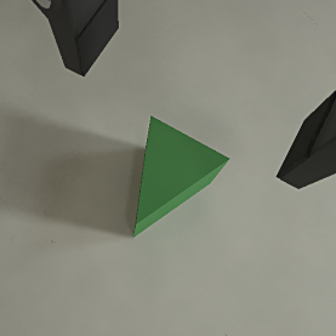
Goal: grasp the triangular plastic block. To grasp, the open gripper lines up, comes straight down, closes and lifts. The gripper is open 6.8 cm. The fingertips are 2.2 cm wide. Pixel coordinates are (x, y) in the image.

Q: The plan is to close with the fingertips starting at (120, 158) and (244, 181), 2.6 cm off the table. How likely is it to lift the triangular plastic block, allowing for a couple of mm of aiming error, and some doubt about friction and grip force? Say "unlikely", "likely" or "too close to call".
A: likely
